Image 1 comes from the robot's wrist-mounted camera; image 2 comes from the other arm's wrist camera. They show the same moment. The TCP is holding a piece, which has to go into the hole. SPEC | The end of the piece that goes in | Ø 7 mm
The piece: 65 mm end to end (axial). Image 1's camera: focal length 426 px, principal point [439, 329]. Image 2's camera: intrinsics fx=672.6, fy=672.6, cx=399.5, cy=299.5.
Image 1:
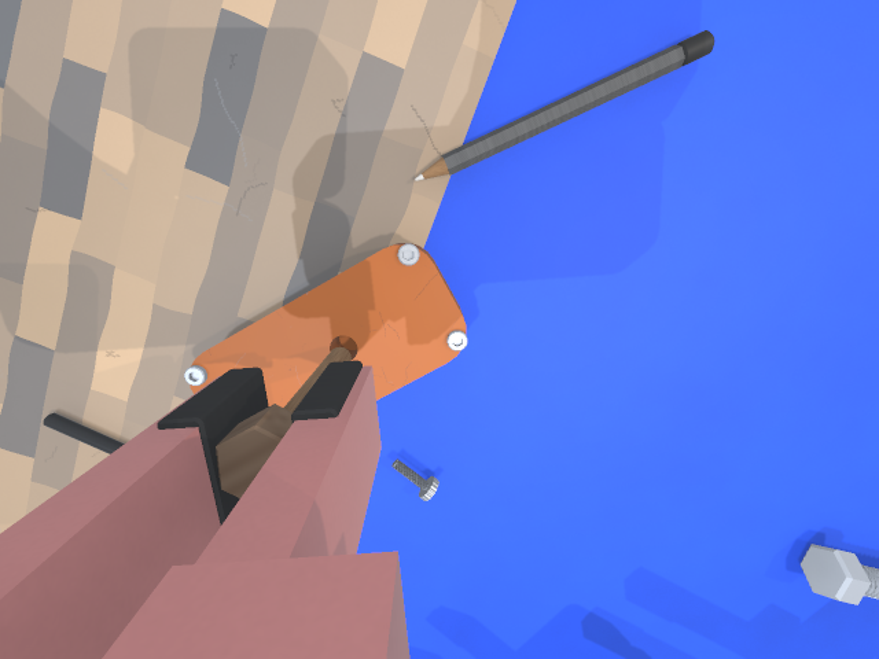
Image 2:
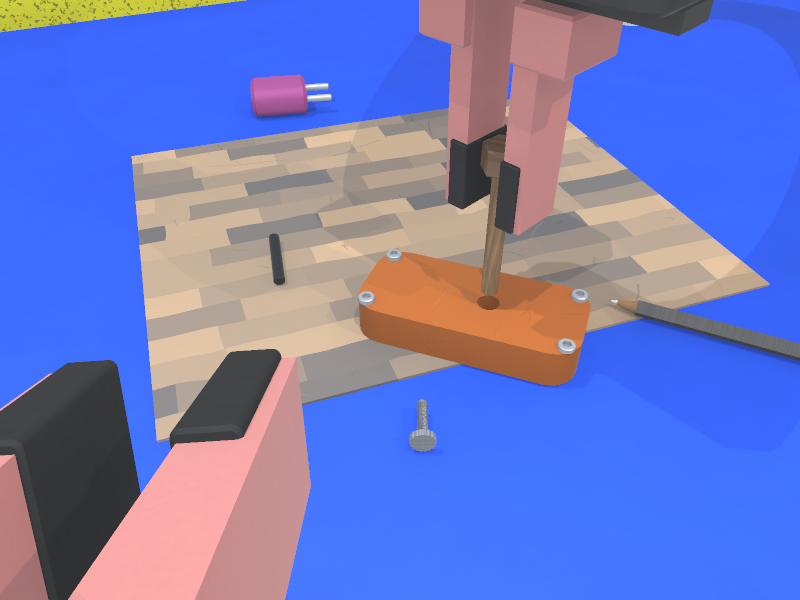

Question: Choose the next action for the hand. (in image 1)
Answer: It's lined up and straight, so push it straight in.
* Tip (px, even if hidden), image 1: [340, 357]
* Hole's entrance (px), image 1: [343, 349]
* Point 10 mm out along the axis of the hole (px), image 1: [337, 357]
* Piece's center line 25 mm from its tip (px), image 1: [320, 385]
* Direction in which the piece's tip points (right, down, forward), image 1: [-0.01, -0.23, 0.97]
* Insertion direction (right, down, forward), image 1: [-0.01, -0.23, 0.97]
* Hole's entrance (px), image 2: [488, 302]
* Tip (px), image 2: [489, 290]
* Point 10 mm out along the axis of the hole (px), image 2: [490, 283]
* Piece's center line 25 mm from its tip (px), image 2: [494, 240]
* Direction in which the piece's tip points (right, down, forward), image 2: [0.00, 0.77, 0.64]
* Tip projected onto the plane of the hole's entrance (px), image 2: [488, 303]
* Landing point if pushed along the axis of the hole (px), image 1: [345, 351]
